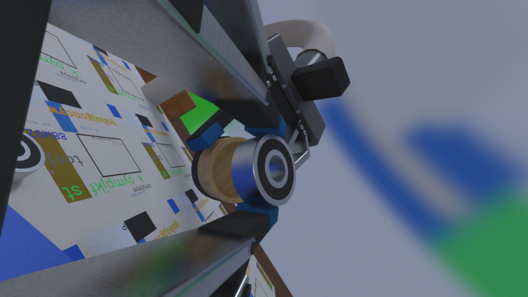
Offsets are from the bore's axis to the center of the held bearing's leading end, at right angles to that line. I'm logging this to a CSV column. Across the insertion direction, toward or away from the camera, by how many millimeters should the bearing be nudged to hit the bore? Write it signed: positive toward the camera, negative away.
-5.3
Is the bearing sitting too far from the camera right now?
No
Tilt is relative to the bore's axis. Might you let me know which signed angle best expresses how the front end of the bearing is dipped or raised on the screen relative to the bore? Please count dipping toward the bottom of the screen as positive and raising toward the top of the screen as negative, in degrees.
+11.2°
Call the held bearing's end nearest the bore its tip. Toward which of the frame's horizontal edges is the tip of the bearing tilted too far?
Toward the bottom edge
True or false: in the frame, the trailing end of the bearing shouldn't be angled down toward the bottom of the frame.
False
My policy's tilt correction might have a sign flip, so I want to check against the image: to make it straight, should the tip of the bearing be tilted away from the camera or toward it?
The tip should be tilted away from the camera.
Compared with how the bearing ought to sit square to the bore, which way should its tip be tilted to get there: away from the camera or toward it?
Away from the camera
